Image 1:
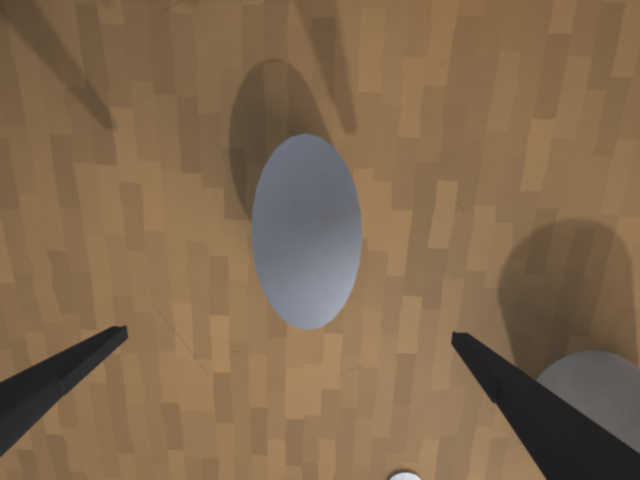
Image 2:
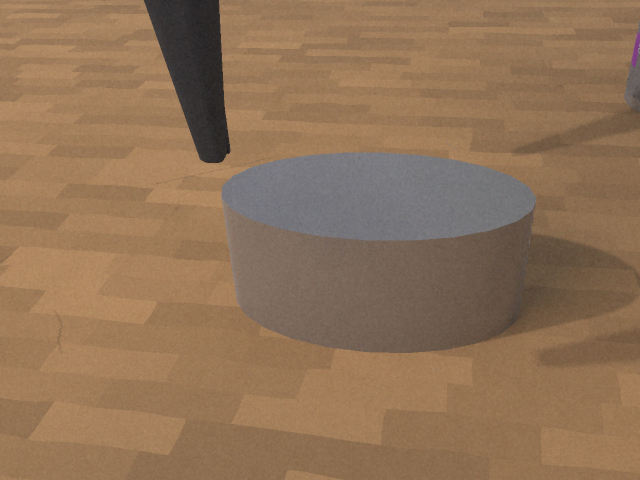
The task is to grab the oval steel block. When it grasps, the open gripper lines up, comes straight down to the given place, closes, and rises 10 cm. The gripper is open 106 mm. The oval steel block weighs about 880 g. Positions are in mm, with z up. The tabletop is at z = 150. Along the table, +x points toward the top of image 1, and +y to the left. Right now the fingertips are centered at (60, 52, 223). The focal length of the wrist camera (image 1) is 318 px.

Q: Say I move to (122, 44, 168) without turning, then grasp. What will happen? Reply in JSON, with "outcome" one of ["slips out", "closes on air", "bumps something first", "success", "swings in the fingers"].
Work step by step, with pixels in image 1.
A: Open fingertips: (197, 144) and (434, 148)
Their height above the table: 18 mm
Way in: clear.
The fingers overlap it by 19 mm from their tips.
They meet a corner or a slope.
That's too steep for friction to hold.
Answer: {"outcome": "slips out"}

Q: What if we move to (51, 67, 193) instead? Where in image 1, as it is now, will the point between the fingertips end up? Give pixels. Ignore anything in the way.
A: (262, 317)

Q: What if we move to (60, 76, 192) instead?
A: (239, 296)
